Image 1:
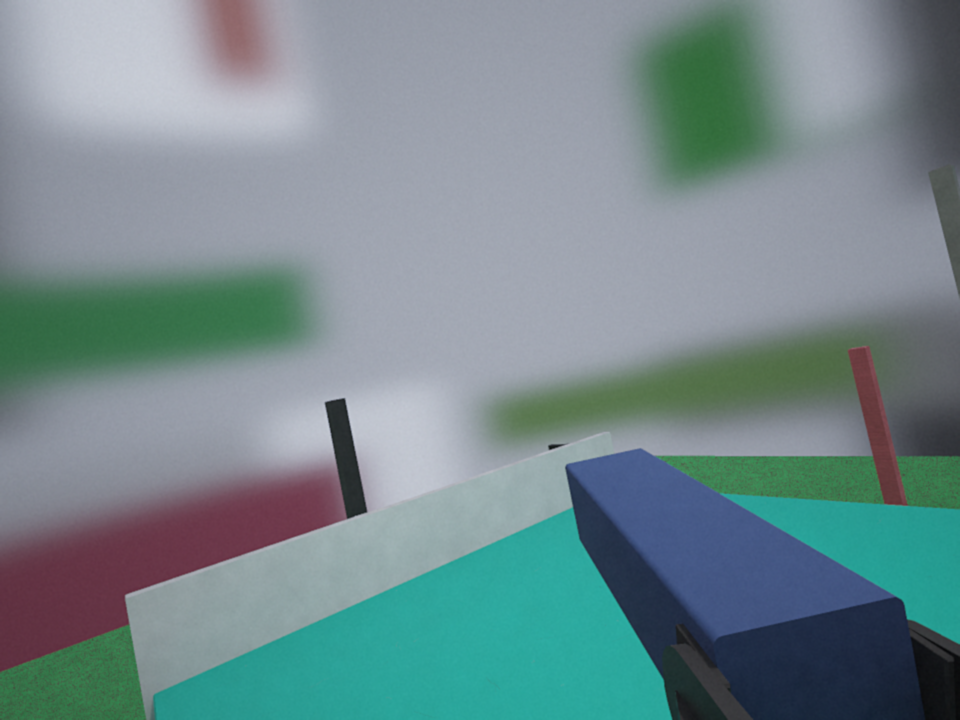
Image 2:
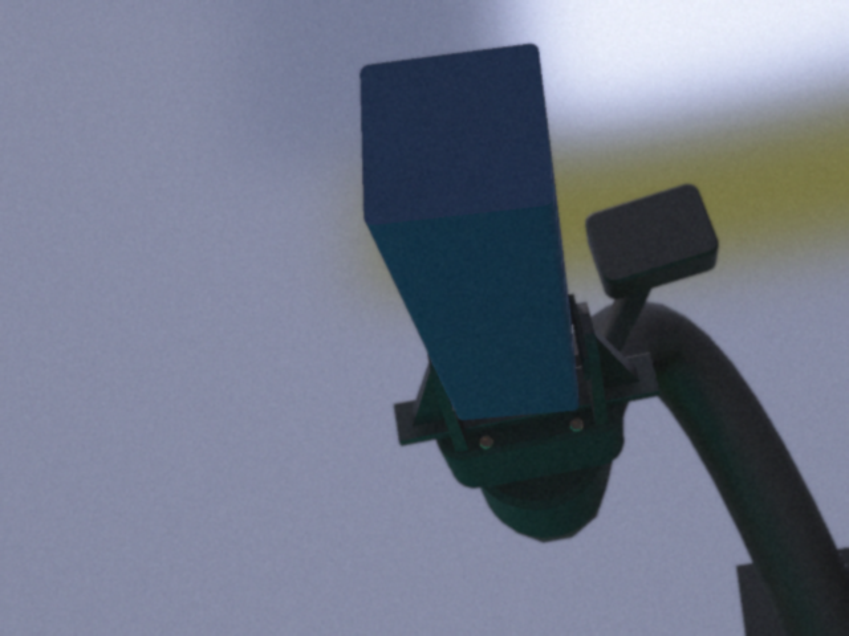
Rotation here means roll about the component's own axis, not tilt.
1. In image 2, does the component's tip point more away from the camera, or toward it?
toward
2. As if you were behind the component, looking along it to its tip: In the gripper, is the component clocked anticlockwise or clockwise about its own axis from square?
anticlockwise
